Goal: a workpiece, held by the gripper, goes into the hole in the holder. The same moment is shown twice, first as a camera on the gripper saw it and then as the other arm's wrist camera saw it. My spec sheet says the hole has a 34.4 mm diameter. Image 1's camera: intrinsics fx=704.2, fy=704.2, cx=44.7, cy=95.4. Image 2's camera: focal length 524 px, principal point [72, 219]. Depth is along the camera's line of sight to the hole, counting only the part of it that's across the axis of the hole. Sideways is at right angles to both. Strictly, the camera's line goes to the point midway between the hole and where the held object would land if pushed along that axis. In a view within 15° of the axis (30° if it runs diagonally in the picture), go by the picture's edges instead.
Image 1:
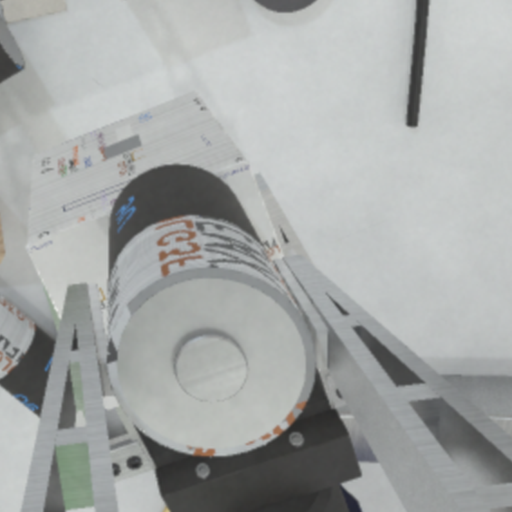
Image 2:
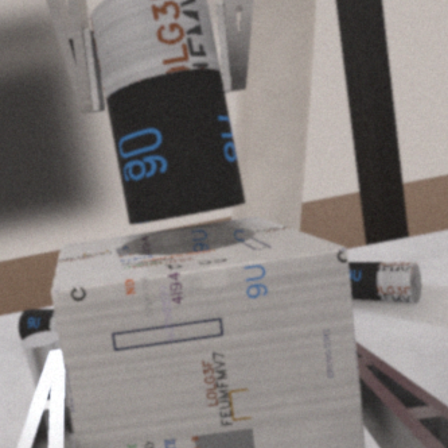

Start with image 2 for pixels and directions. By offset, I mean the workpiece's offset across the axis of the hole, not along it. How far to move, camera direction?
13.5 mm toward the camera.

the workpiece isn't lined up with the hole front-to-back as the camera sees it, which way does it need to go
forward, toward the camera

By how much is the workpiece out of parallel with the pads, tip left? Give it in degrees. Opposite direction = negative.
-6

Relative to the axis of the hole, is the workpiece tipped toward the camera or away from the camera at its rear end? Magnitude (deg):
7° away

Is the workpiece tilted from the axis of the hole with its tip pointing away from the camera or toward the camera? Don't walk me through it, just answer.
toward

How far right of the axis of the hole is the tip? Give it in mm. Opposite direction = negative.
+0.9

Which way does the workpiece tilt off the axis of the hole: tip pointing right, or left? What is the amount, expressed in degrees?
3° right

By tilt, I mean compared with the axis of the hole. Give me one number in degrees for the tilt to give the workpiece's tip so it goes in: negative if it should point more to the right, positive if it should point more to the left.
+3°
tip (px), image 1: [176, 228]
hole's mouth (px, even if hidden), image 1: [179, 267]
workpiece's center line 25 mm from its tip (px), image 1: [187, 271]
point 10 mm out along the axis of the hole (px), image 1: [186, 288]
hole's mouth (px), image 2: [186, 239]
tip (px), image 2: [186, 214]
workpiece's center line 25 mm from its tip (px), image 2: [170, 128]
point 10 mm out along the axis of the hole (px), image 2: [181, 202]
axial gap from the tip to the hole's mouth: 4.7 mm
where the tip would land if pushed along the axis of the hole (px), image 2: [188, 230]
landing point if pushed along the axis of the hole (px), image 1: [173, 220]

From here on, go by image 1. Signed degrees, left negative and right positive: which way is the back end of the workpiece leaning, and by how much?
-3°

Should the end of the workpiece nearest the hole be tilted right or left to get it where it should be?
left
